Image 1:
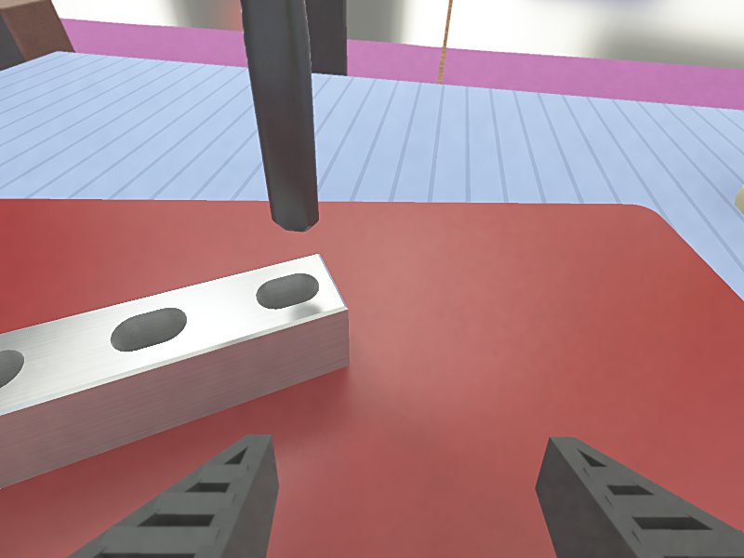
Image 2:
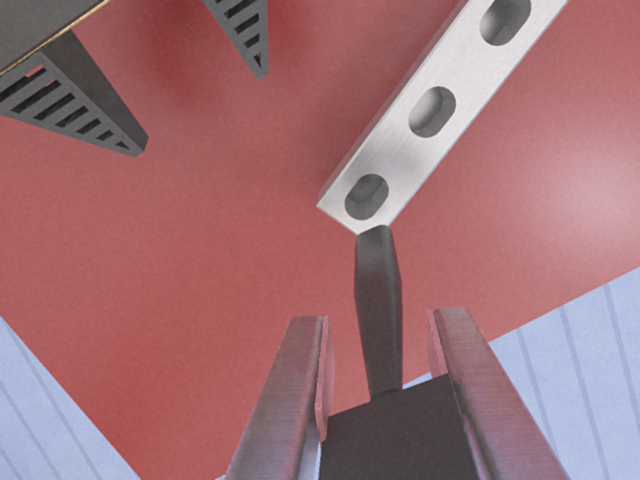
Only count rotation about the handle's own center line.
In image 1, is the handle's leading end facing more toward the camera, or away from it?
away
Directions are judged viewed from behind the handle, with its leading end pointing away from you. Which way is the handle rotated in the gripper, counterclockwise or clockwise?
counterclockwise
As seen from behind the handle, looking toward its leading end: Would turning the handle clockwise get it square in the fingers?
yes
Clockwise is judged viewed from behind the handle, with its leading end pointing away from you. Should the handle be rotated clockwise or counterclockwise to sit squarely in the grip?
clockwise
